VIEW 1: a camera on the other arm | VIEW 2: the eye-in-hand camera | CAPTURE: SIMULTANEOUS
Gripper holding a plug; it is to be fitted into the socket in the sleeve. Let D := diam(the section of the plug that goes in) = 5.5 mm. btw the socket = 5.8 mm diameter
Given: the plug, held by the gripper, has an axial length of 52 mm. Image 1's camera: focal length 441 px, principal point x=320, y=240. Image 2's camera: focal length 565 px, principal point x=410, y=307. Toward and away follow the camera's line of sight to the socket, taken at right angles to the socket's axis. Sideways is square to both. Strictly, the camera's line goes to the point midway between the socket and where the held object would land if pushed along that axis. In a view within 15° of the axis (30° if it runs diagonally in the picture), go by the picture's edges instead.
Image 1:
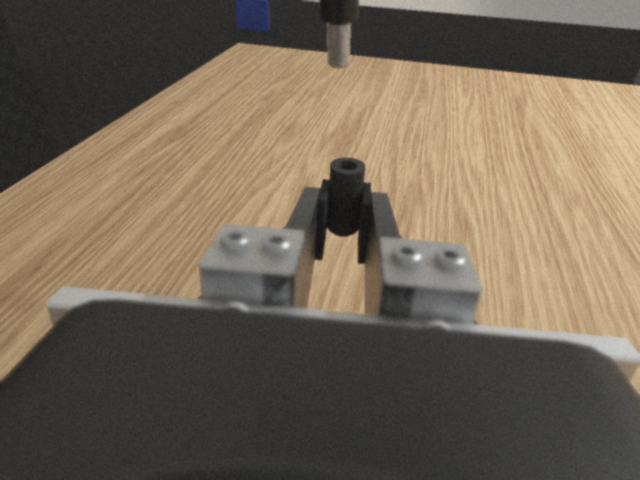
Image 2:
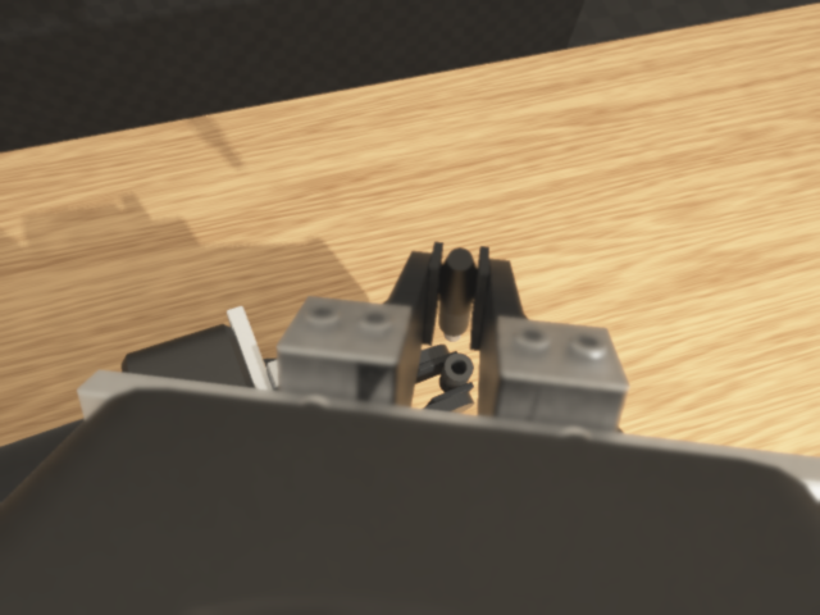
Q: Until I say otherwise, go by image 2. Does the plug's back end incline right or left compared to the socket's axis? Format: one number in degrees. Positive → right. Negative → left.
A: -4
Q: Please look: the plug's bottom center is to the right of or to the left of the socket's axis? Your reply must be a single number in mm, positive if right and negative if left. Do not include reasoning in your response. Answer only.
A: -6
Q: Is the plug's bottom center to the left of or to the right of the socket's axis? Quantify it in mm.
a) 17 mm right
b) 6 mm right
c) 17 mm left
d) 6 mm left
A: d
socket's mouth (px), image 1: x=347, y=165
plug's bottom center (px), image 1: x=338, y=65
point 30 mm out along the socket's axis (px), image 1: x=356, y=60
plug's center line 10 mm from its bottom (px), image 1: x=338, y=22
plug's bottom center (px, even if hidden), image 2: x=452, y=334
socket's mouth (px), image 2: x=459, y=367
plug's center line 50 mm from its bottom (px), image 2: x=459, y=262
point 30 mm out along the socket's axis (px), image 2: x=471, y=341
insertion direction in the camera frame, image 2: [-0.04, 0.36, 0.93]
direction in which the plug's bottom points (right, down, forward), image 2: [0.04, 0.37, 0.93]
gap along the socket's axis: 30 mm
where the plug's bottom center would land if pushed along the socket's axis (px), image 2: x=442, y=360
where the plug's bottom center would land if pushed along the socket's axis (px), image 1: x=332, y=171
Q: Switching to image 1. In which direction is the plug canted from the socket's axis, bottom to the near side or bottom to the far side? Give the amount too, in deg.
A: far side, 4°
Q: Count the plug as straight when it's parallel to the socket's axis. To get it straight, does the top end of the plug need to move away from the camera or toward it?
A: Away
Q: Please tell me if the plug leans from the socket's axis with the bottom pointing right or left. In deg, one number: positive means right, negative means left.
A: 3
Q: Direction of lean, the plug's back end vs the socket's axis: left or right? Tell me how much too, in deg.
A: left, 3°
